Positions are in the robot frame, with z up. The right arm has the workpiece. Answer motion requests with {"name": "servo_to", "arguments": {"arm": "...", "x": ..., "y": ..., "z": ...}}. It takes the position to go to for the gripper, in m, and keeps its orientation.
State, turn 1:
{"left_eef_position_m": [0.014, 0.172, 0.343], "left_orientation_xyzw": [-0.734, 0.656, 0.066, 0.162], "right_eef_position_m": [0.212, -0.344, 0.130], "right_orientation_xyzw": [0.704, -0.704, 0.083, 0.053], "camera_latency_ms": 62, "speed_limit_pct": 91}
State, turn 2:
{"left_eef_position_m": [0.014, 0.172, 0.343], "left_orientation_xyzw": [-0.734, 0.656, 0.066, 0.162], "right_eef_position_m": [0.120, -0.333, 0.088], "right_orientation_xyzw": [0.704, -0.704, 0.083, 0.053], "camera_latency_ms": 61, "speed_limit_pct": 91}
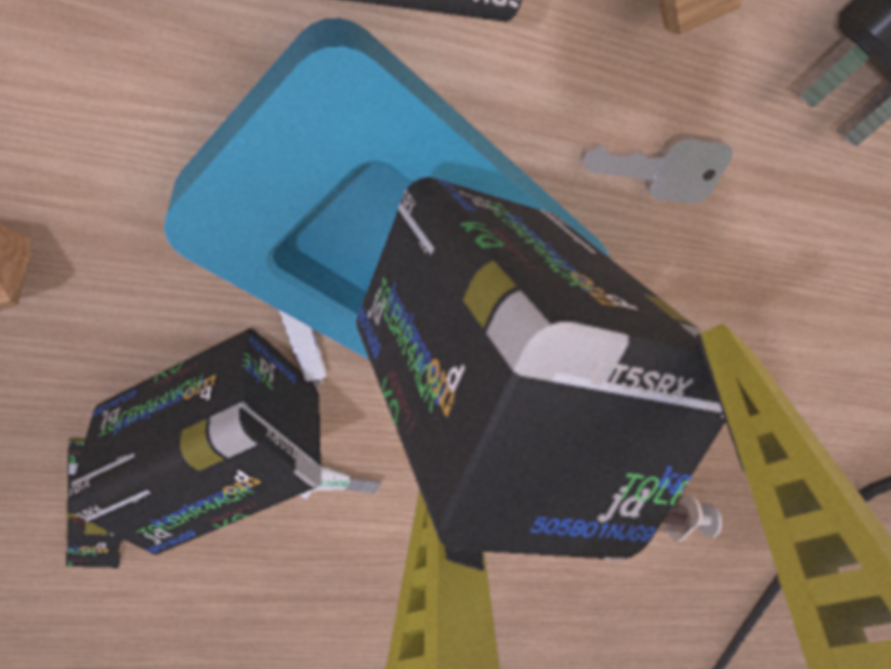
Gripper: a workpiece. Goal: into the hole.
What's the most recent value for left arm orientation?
[-0.734, 0.656, 0.066, 0.162]
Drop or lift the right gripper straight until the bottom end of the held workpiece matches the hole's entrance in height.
{"name": "servo_to", "arguments": {"arm": "right", "x": 0.120, "y": -0.333, "z": 0.065}}
